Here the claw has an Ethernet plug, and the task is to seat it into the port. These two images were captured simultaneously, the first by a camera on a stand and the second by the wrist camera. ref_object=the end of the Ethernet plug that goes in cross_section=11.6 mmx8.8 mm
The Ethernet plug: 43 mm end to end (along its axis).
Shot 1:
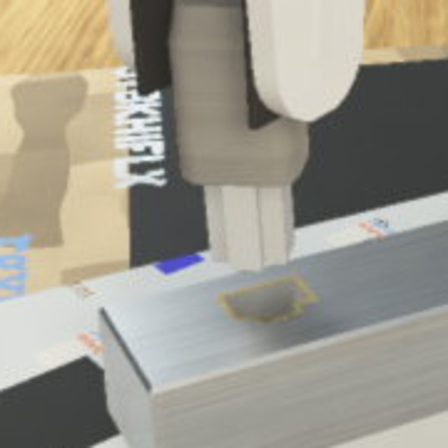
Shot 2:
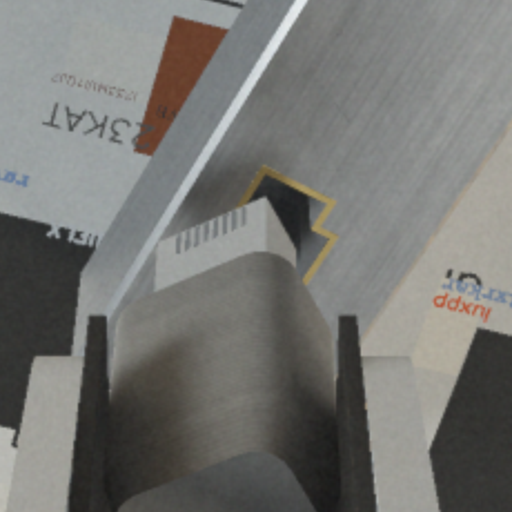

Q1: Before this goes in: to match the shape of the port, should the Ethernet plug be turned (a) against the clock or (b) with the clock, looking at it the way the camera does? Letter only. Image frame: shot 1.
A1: a

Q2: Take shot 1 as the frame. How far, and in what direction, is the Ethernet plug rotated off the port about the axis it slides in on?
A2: 34 degrees clockwise

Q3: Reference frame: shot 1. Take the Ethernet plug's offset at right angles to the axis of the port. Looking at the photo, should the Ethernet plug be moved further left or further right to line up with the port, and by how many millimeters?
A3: Further right, 2 mm

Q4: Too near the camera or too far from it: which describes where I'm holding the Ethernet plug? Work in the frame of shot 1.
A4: Too far from it.
